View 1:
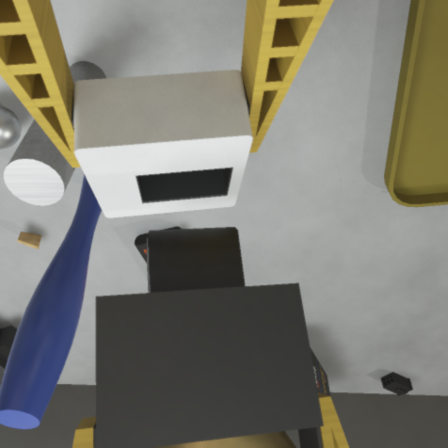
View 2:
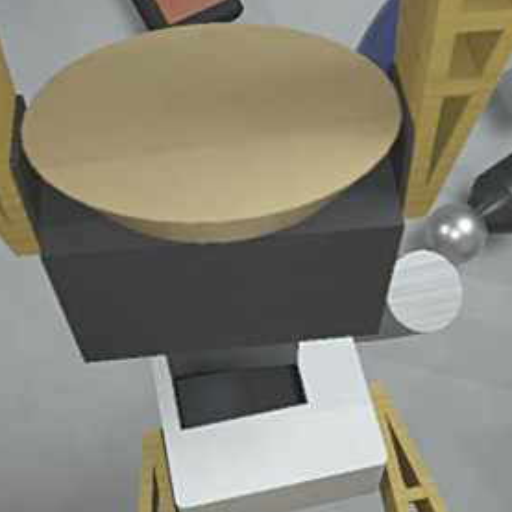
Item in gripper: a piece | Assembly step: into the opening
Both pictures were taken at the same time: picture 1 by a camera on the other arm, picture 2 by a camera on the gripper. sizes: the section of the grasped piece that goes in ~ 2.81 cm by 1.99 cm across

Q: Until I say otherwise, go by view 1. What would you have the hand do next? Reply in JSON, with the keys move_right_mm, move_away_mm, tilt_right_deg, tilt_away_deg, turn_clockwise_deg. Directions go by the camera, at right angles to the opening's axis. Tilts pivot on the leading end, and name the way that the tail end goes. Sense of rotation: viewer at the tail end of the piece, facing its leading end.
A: {"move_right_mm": 0.3, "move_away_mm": -2.6, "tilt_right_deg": 1, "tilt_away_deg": 0, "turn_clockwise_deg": -6}
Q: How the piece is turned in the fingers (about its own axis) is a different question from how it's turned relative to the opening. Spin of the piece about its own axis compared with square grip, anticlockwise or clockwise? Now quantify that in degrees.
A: 0 degrees
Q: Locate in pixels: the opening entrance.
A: (184, 186)
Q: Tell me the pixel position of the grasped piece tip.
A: (189, 238)
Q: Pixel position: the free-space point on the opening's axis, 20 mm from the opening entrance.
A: (191, 242)
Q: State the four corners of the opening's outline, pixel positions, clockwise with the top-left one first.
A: (137, 176), (231, 167), (226, 195), (143, 202)
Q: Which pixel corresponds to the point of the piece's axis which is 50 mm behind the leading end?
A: (203, 403)
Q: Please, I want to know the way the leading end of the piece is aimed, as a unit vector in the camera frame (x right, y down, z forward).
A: [-0.09, -0.93, 0.36]
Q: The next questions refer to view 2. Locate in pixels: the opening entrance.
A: (235, 374)
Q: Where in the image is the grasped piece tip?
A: (230, 331)
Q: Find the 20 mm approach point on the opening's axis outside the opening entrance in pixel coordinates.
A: (231, 336)
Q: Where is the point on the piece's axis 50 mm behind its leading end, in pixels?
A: (220, 197)
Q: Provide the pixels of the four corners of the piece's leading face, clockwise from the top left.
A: (168, 301), (284, 290), (294, 363), (173, 375)
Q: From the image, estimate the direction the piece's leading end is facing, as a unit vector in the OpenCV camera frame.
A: [-0.02, 0.48, 0.88]
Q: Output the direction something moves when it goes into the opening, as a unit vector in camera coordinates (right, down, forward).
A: [0.00, 0.47, 0.88]
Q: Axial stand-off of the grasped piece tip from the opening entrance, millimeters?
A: 18 mm
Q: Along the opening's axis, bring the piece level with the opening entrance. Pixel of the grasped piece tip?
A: (234, 364)
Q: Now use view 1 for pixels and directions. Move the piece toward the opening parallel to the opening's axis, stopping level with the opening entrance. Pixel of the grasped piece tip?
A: (184, 189)
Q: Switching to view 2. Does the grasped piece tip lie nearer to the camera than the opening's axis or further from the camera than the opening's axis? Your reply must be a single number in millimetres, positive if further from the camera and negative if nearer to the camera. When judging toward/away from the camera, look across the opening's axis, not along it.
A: 3
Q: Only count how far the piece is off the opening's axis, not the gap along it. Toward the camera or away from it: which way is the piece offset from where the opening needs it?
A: Away
